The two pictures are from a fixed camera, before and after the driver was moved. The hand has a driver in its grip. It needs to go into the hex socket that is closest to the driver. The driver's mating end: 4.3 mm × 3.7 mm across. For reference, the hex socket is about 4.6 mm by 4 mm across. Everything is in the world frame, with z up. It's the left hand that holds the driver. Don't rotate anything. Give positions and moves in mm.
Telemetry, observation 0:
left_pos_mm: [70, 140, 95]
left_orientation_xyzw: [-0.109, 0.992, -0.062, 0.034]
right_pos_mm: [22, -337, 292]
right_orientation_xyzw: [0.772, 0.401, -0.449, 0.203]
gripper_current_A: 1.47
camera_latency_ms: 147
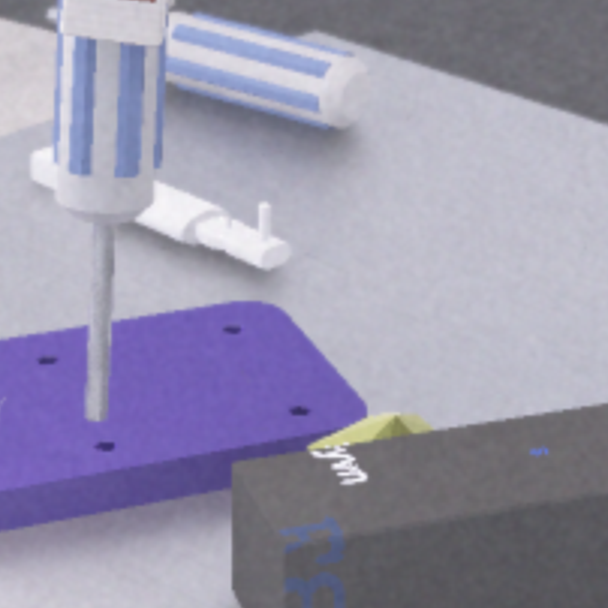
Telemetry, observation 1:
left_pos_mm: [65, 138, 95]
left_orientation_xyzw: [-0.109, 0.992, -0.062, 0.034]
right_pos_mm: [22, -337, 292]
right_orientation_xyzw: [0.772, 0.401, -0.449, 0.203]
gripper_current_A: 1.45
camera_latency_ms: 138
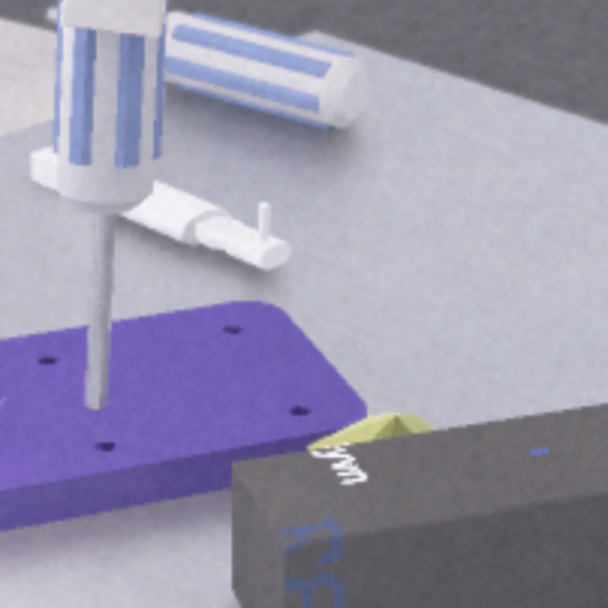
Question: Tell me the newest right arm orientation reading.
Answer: [0.772, 0.401, -0.449, 0.203]

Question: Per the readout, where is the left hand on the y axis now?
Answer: 138 mm

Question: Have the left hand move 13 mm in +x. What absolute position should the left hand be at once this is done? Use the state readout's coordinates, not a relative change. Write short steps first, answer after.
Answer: Now at [65, 138, 95]
Move by [13, 0, 0]
x: 65 + 13 = 78
y: 138 + 0 = 138
z: 95 + 0 = 95
=> [78, 138, 95]
